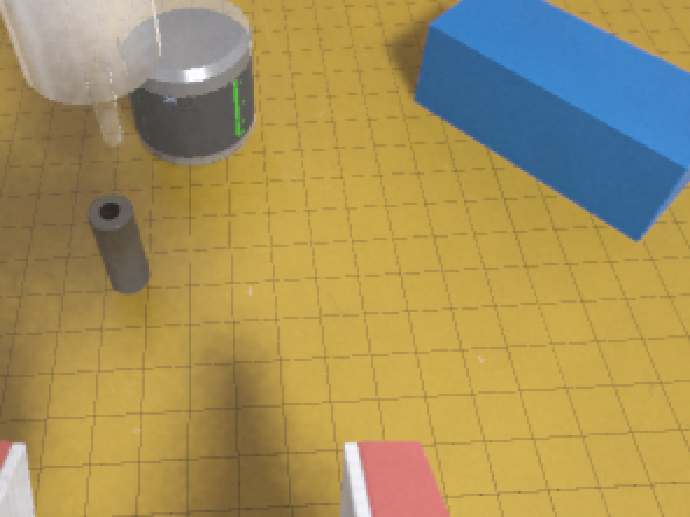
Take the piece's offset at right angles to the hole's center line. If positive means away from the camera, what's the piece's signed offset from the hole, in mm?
-5 mm

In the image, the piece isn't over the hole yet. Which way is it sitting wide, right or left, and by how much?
Right, 5 mm
